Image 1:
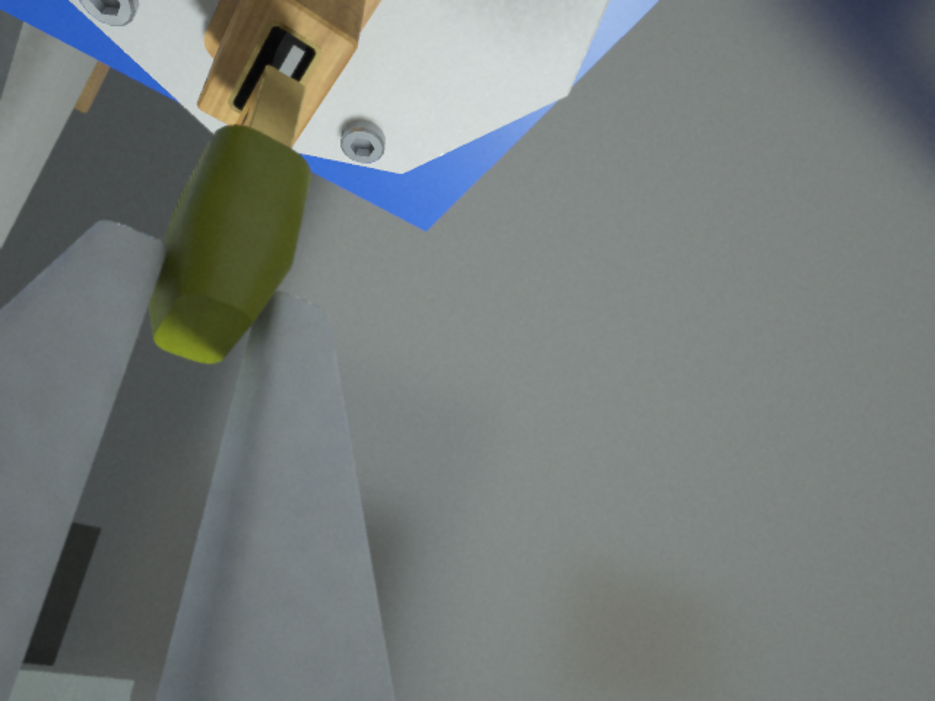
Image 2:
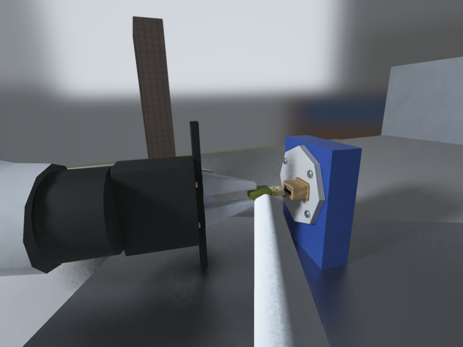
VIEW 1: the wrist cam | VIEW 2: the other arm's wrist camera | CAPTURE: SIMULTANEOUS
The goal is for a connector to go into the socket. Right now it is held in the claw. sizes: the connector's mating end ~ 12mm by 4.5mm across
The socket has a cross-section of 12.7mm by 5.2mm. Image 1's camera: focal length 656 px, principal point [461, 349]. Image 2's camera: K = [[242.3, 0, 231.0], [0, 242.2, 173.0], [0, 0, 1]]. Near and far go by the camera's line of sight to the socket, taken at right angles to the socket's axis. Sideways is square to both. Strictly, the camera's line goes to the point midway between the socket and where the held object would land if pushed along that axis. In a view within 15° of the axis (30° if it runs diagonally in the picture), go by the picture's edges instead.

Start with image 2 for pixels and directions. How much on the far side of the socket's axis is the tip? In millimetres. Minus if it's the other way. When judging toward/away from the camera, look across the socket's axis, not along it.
0
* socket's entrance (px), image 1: [273, 79]
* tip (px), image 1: [265, 113]
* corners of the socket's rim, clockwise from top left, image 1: [274, 23], [318, 50], [272, 127], [231, 104]
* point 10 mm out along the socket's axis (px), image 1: [256, 134]
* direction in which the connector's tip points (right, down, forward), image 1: [0.02, -0.83, 0.56]
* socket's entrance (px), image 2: [287, 190]
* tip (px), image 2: [281, 190]
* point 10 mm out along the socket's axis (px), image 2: [277, 191]
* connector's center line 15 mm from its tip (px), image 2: [265, 192]
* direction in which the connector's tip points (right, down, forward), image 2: [0.98, -0.09, 0.20]
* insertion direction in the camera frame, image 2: [0.98, -0.09, 0.20]
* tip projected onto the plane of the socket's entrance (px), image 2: [287, 189]
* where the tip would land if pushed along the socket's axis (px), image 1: [275, 81]
